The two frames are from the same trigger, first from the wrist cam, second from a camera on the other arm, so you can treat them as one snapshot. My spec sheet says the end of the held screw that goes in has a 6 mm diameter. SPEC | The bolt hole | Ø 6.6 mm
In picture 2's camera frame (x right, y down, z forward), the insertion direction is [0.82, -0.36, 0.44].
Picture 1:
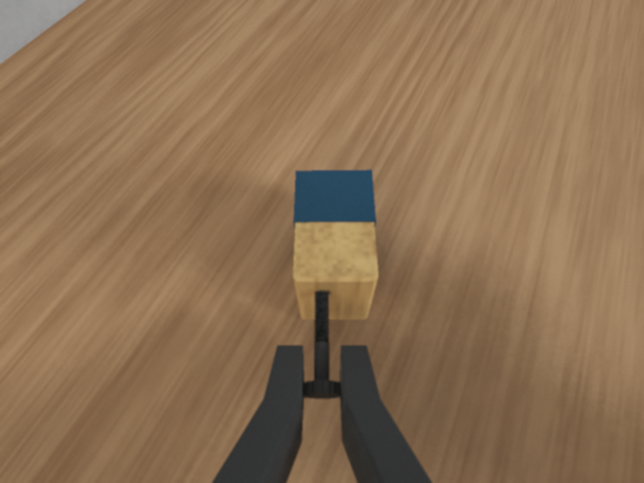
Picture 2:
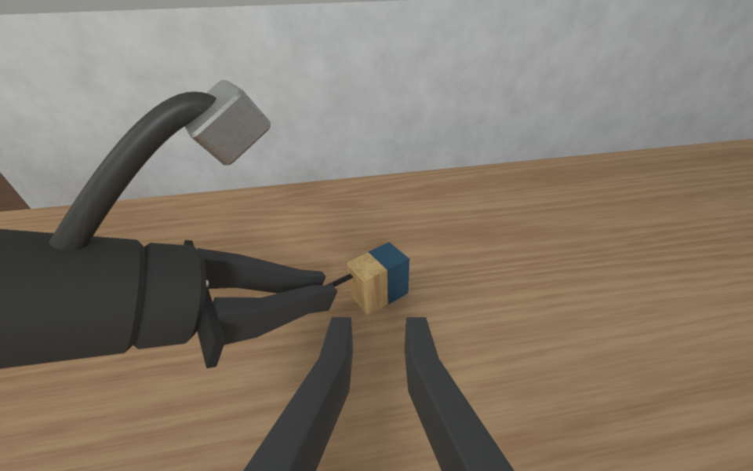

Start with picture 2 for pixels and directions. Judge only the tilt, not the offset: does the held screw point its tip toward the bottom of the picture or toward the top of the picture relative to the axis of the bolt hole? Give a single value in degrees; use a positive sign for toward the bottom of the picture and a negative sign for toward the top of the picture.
0
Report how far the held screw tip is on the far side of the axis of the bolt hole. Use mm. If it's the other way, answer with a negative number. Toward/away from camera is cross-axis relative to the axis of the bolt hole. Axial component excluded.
-3.2
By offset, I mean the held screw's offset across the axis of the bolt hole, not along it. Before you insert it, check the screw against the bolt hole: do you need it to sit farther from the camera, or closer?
Farther
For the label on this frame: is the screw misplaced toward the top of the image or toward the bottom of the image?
Top
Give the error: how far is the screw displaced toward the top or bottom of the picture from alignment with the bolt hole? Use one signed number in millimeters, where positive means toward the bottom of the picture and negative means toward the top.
-3.6 mm
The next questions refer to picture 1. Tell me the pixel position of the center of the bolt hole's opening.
(322,293)
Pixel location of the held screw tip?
(321,292)
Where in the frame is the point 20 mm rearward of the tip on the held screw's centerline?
(321,342)
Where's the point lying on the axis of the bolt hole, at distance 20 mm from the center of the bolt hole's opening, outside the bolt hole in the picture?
(323,340)
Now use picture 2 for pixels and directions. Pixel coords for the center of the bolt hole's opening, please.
(353,278)
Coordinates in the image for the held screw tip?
(351,275)
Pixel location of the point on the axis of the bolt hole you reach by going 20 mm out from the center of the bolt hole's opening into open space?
(335,287)
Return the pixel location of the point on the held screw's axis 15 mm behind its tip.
(337,282)
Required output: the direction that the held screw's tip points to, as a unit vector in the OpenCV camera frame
[0.82, -0.36, 0.44]
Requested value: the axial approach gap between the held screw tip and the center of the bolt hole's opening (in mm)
1.8
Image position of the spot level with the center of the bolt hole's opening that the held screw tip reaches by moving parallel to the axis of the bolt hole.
(352,275)
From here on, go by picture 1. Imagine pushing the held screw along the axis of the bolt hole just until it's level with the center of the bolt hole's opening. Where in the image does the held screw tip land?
(321,288)
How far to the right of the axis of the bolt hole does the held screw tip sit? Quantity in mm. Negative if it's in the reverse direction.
-0.5
